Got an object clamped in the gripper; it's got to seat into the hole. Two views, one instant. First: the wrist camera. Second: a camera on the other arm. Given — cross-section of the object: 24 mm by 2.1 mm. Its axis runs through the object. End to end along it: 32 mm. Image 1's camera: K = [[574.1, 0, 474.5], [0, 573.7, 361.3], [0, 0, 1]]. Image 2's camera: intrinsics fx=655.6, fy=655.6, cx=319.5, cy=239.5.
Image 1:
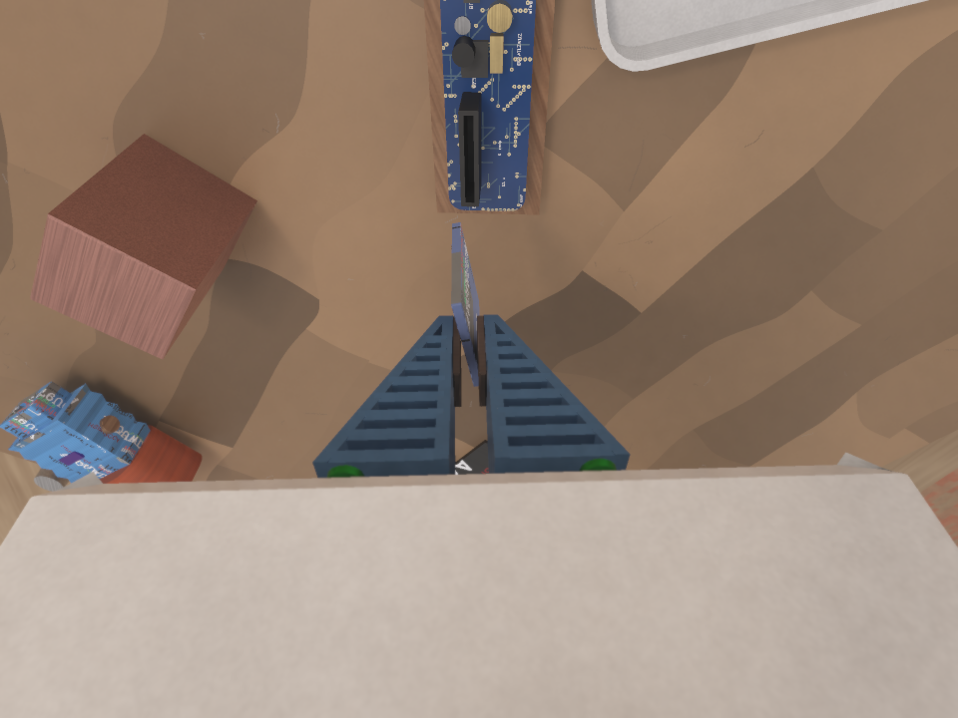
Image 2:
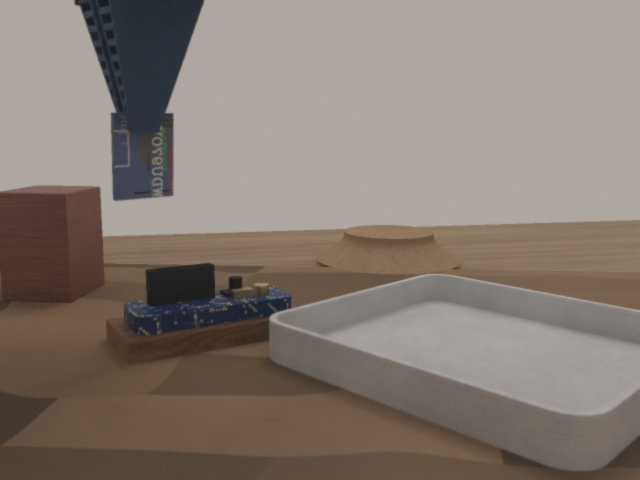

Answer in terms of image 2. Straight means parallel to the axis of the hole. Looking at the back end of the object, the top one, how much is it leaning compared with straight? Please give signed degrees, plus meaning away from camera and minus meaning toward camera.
-5°
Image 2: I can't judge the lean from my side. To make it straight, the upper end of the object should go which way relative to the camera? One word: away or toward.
away
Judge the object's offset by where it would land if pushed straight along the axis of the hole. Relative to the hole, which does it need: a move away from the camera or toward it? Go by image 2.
away
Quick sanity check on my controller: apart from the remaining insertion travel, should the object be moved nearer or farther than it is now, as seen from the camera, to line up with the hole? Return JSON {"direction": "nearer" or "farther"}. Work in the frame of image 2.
{"direction": "farther"}
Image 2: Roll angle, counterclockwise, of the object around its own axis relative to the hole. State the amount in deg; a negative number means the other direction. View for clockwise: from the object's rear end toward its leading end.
10
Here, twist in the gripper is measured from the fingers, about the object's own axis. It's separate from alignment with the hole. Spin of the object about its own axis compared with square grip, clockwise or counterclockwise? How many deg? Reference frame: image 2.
10 degrees counterclockwise
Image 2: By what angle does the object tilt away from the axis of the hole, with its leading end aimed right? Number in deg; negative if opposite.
-1
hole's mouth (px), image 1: [469, 161]
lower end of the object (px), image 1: [466, 263]
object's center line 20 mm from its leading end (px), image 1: [467, 313]
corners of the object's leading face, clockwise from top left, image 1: [452, 223], [460, 221], [478, 300], [471, 301]
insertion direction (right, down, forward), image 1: [0.06, -0.69, 0.72]
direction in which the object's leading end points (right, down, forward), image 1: [-0.02, -0.69, 0.72]
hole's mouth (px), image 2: [180, 267]
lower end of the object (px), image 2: [144, 197]
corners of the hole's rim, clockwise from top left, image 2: [149, 269], [208, 263], [210, 264], [151, 270]
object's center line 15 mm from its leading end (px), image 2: [143, 158]
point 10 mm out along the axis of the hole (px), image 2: [179, 242]
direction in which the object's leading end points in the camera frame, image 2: [-0.05, 0.97, 0.24]
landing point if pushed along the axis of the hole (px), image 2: [146, 271]
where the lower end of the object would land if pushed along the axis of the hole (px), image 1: [473, 208]
